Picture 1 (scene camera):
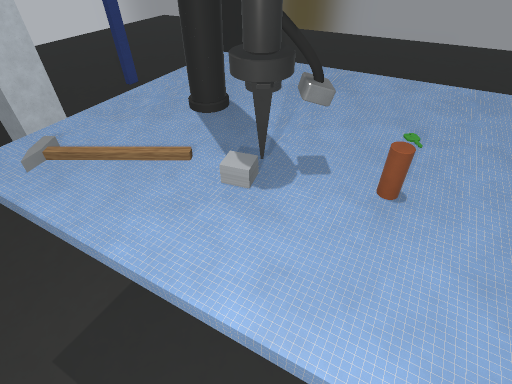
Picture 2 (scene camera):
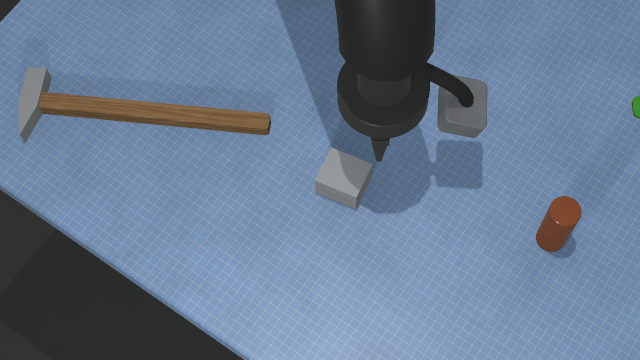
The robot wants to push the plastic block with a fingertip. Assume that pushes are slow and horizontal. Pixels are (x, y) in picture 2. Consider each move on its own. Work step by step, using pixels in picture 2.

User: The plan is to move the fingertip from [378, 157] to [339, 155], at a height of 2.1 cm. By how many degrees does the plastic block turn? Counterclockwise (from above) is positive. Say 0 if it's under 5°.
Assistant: Center of mass: [343, 178]
Looking along the push, its line passes 2.4 cm right of the center of mass.
Pushing on the right turns it counterclockwise.
Answer: 13

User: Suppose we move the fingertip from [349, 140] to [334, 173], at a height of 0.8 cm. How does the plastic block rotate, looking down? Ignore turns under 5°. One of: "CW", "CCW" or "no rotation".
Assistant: Center of mass: [343, 178]
Looking along the push, its line passes 1.2 cm right of the center of mass.
Pushing on the right turns it counterclockwise.
Answer: CCW
